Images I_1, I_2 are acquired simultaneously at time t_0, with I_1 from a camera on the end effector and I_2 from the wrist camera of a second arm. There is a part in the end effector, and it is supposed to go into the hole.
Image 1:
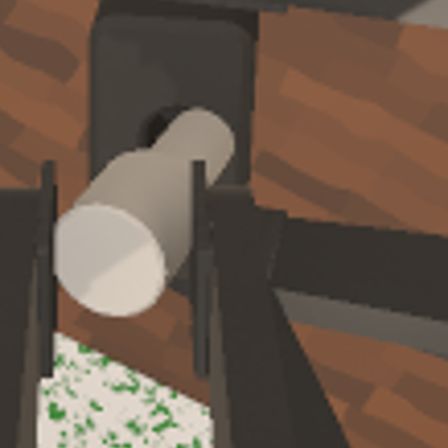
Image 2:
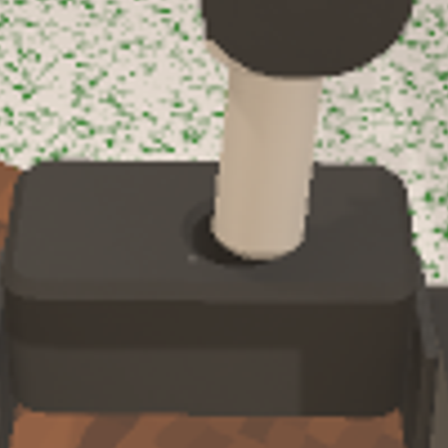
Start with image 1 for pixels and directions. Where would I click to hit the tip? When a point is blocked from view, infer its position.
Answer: (204, 136)
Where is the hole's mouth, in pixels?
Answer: (179, 142)
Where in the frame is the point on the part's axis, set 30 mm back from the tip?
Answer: (123, 239)
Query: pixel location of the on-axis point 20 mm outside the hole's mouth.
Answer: (163, 225)
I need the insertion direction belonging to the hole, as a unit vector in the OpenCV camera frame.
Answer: [0.17, -0.45, 0.87]
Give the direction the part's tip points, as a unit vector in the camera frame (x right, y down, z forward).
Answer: [0.40, -0.35, 0.85]
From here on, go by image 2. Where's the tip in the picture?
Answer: (256, 244)
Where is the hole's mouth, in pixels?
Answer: (237, 229)
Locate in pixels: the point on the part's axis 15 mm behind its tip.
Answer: (272, 104)
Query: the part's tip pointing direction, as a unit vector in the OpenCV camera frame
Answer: [-0.08, 0.90, 0.42]
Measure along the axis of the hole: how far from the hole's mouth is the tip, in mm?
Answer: 0.9 mm
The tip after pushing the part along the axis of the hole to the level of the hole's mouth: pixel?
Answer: (256, 252)
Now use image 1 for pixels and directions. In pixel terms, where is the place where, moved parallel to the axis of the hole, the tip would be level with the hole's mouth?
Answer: (205, 133)
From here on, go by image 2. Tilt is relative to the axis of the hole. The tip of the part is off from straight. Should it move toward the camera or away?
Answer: away
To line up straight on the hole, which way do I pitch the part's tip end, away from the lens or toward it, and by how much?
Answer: Away from the lens, 14.0°
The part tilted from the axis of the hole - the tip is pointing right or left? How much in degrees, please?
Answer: Left, 4.4 deg
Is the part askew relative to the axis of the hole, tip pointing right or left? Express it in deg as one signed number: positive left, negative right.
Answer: +4.4
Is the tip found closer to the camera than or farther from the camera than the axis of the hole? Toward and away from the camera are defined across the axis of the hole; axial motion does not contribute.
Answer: Closer
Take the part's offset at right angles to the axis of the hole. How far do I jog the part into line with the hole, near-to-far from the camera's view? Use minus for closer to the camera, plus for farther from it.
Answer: +3.4 mm
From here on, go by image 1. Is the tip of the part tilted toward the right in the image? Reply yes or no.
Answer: yes
